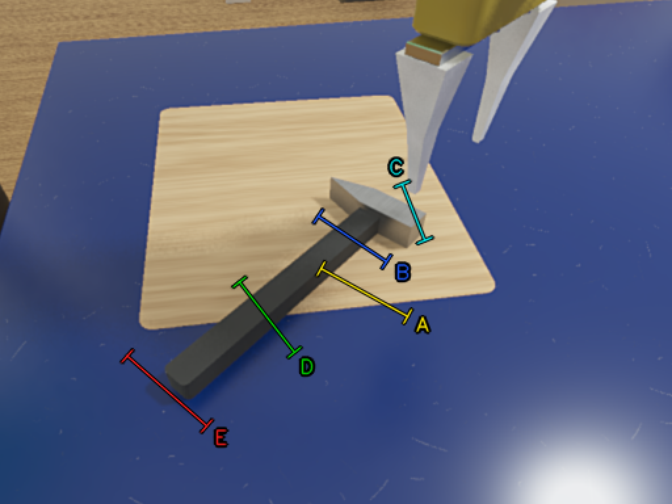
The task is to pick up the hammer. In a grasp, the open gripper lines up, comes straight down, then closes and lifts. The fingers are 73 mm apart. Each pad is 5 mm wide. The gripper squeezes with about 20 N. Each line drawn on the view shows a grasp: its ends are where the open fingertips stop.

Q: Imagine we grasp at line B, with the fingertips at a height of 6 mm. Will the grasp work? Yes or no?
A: Yes
